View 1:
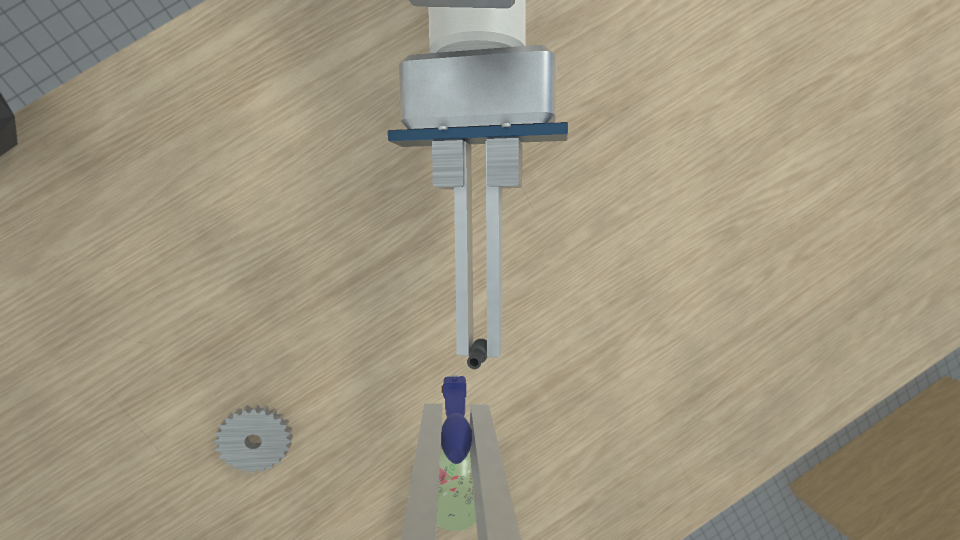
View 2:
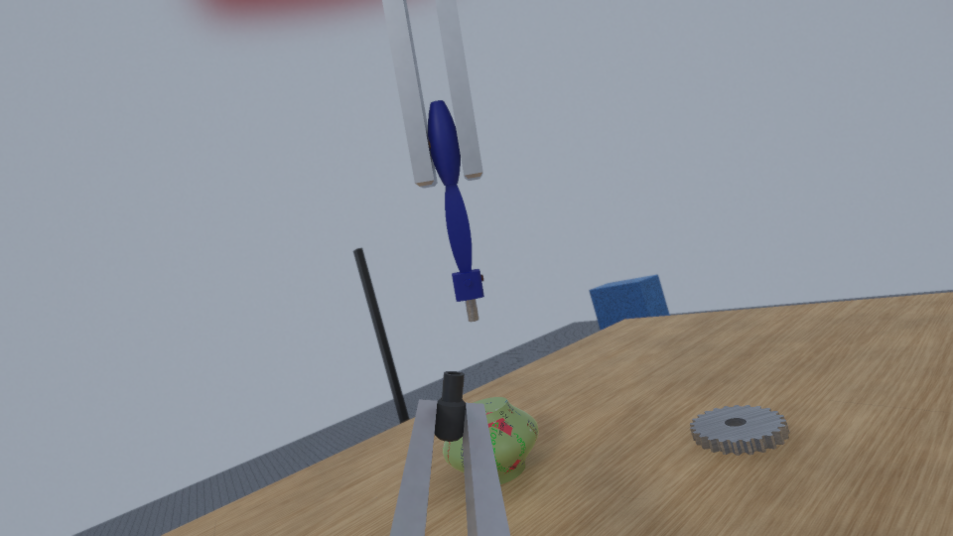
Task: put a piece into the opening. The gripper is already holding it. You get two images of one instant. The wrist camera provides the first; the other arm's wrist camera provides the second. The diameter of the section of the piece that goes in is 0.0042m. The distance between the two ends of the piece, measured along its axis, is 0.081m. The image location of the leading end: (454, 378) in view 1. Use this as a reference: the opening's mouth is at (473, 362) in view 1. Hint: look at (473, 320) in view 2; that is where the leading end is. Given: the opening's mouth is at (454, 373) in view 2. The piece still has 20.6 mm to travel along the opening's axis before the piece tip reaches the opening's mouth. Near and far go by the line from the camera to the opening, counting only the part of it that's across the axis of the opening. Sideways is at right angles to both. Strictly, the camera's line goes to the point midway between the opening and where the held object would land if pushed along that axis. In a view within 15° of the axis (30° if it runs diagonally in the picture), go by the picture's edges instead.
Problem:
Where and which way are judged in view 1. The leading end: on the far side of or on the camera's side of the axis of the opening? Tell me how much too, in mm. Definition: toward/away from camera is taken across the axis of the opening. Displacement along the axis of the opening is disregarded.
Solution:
far side, 2.5 mm
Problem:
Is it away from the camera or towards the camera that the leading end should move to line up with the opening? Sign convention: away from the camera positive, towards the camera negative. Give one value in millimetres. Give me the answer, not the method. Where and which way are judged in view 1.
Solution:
-2.5
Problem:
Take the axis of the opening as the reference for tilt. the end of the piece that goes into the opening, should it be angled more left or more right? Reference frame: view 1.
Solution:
right
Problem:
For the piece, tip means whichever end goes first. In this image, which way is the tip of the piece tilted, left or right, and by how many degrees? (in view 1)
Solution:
Left, 9 degrees
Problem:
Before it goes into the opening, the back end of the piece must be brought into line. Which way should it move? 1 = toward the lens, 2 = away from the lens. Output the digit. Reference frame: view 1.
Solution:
2
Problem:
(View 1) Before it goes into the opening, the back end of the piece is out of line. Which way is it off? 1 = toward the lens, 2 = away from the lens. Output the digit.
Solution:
1
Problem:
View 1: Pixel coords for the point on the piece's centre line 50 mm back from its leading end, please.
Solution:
(455, 417)
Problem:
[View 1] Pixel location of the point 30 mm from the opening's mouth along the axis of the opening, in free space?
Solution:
(461, 388)
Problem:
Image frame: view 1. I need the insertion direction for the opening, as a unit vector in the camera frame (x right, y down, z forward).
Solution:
[0.18, -0.20, 0.96]
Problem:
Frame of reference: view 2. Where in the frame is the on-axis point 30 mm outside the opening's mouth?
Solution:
(461, 294)
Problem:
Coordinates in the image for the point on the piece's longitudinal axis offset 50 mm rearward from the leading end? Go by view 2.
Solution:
(451, 189)
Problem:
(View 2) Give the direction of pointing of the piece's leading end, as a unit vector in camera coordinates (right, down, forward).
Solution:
[0.16, 0.98, 0.13]
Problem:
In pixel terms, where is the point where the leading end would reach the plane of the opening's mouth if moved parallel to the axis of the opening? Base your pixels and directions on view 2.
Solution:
(469, 374)
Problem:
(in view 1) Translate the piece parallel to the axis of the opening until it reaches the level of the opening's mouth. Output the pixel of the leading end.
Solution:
(463, 361)
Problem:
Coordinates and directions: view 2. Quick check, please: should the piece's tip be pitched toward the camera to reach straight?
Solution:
Yes
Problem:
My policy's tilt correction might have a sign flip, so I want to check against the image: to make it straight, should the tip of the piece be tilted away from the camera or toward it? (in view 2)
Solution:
The tip should be tilted toward the camera.
